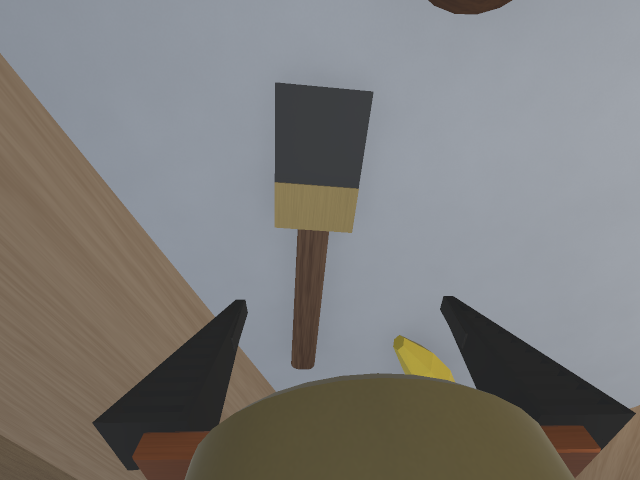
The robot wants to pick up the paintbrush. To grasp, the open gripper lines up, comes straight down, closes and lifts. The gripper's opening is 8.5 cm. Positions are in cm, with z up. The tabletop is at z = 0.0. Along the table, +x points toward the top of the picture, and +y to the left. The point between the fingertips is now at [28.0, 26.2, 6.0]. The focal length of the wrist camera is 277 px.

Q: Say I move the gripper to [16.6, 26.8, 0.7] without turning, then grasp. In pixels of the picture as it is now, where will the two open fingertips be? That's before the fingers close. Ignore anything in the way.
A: [272, 368] and [377, 366]

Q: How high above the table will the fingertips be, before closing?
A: 0.7 cm

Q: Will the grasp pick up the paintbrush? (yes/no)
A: no

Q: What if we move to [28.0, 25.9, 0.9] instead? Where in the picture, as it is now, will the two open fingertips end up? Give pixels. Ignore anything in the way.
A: [270, 246] and [412, 244]

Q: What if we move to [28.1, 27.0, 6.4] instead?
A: [226, 310] and [426, 306]
